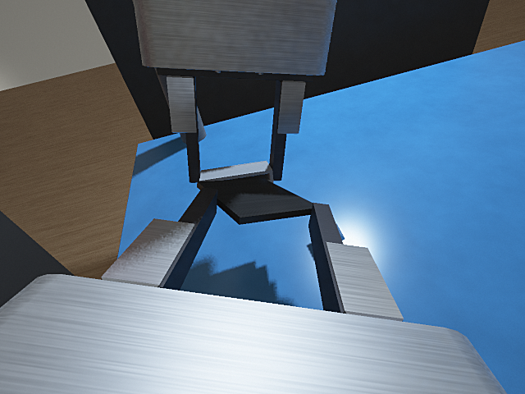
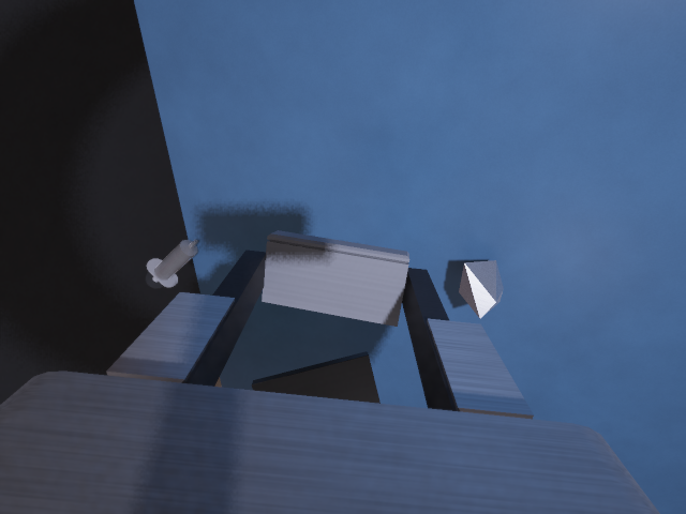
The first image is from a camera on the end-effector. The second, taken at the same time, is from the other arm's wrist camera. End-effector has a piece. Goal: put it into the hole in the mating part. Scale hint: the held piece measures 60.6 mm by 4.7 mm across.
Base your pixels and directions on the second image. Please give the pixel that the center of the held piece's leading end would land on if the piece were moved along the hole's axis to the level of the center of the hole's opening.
[316, 314]
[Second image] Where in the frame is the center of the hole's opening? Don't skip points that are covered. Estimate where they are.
[330, 309]
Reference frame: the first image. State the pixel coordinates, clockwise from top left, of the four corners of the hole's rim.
[203, 183], [269, 173], [269, 180], [204, 190]
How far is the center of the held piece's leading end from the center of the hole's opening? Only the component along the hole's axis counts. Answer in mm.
29.0 mm
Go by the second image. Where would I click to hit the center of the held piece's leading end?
[310, 367]
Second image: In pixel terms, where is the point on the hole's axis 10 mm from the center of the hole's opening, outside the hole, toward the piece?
[328, 326]
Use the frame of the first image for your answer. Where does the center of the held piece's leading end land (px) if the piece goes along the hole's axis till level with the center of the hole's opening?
[230, 172]
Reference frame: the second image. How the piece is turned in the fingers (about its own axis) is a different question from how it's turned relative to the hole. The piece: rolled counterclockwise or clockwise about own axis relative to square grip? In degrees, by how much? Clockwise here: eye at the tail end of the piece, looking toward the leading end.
Counterclockwise, 2°
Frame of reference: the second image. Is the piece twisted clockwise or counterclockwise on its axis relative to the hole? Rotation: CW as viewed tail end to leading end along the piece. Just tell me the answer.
Clockwise
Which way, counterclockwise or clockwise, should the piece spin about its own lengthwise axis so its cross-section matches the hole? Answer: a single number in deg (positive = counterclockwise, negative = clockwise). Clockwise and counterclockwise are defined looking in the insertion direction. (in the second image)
13
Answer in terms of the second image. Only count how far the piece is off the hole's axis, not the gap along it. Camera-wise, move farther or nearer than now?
Farther
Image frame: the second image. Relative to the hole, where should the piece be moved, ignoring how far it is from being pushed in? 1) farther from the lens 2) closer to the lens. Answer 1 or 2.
1
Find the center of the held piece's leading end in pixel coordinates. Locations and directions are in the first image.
[232, 182]
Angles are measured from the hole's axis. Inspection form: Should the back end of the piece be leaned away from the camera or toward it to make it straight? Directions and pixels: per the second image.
The back end should be leaned 3° away from the camera.
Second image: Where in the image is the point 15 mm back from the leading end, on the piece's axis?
[317, 393]
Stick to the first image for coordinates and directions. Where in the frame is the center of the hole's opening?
[237, 181]
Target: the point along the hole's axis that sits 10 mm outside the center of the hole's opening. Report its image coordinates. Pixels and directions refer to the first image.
[238, 185]
